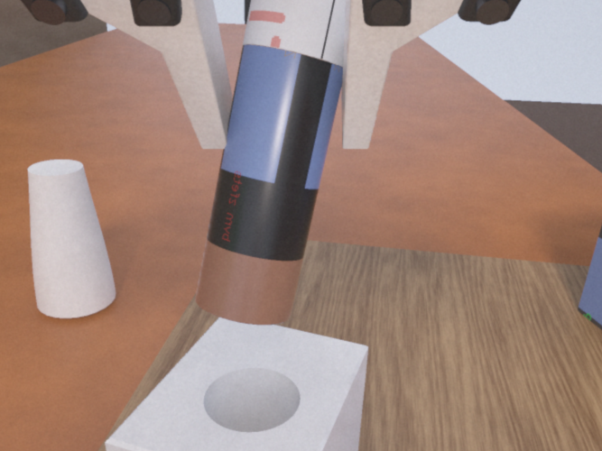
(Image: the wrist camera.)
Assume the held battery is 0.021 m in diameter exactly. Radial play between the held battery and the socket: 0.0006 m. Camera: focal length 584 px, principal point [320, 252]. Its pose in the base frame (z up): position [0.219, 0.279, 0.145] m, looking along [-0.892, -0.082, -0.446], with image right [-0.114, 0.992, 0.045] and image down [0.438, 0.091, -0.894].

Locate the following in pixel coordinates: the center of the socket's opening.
[252, 397]
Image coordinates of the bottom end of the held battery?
[243, 308]
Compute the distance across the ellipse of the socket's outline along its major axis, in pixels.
97 px
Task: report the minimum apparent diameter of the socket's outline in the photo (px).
64 px
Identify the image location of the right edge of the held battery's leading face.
[289, 316]
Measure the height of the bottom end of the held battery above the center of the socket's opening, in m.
0.022 m
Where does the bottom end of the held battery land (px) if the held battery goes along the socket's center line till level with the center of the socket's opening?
[244, 388]
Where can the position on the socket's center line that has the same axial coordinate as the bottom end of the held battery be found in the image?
[251, 316]
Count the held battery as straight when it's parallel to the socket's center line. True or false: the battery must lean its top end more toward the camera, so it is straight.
True
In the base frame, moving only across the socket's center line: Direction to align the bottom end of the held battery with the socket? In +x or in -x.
+x
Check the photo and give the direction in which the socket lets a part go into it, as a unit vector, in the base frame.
[0.00, 0.00, -1.00]
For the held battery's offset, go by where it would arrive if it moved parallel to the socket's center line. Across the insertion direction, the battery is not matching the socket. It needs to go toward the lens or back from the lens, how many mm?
Toward the lens, 3 mm.
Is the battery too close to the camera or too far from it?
Too far
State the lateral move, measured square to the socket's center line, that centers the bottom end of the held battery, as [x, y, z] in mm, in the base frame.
[2.9, 2.5, 0.0]
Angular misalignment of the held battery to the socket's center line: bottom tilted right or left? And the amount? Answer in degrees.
left, 12 degrees
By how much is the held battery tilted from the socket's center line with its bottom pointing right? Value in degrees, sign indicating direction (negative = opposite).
-12
